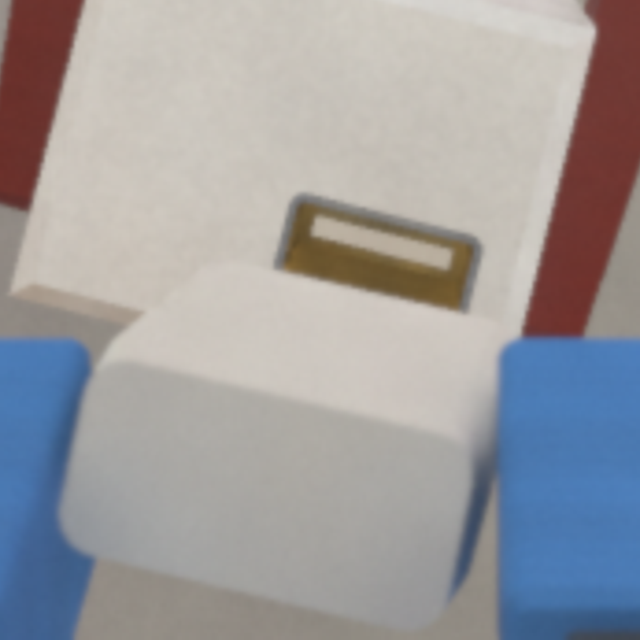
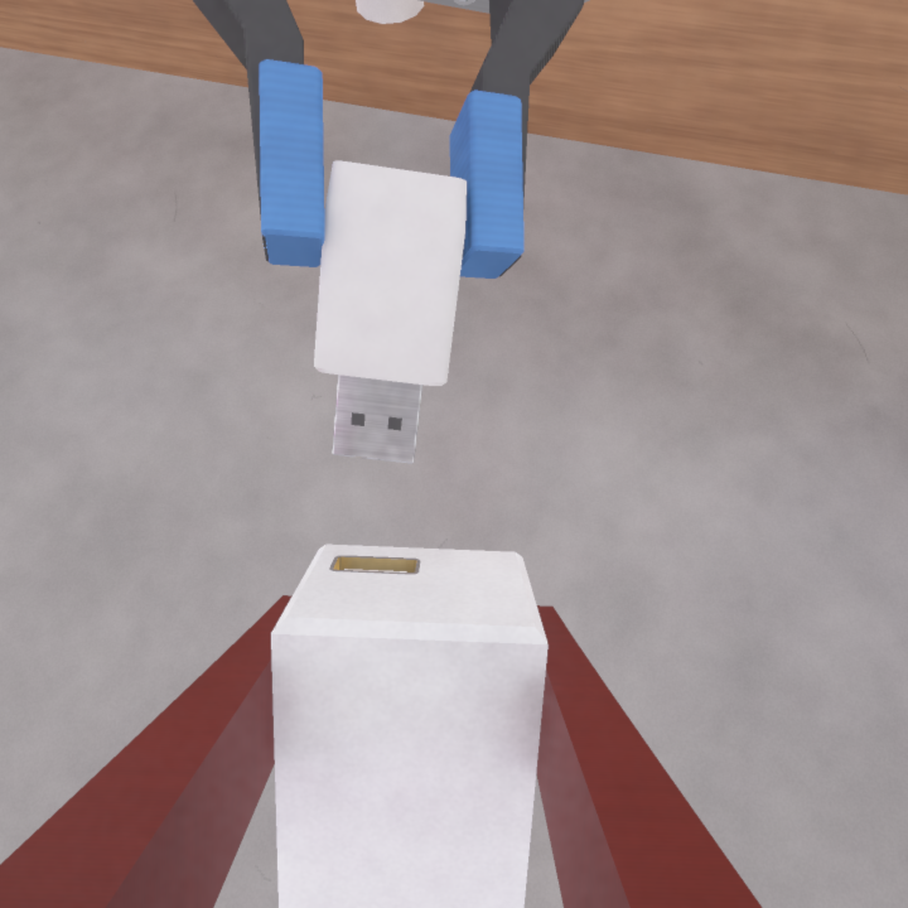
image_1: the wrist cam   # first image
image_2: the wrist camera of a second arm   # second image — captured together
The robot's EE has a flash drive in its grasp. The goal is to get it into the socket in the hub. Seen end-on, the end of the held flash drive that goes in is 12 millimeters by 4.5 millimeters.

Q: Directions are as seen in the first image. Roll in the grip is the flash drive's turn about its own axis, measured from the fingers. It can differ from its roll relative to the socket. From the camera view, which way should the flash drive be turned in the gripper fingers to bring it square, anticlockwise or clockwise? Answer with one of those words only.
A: anticlockwise
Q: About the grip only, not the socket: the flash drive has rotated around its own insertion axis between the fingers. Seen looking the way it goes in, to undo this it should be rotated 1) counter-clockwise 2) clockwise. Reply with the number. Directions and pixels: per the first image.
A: 1
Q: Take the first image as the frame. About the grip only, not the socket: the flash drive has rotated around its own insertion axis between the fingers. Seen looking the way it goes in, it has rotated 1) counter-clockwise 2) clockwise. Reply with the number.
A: 2
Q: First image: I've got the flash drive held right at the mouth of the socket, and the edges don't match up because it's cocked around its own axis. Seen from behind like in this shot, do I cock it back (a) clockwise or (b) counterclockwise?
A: a
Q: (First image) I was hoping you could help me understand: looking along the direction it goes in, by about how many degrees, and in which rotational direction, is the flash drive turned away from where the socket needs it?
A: 2° counterclockwise
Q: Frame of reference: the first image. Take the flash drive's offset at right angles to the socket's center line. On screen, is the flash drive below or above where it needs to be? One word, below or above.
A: below
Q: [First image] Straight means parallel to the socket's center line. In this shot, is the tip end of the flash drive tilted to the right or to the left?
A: It's tilted to the right.
